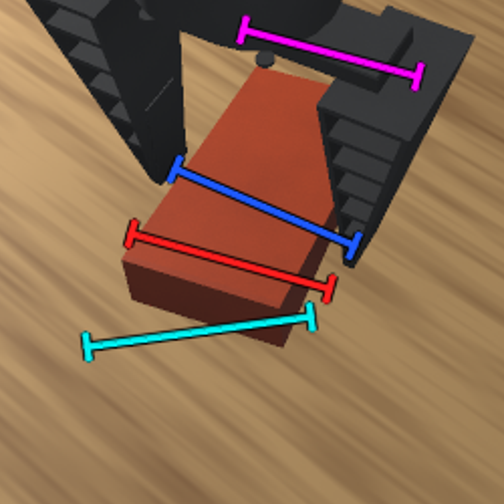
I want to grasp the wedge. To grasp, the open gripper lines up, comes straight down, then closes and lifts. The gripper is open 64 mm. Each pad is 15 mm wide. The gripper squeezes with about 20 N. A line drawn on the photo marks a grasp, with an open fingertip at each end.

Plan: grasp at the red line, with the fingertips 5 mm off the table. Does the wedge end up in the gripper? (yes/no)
yes
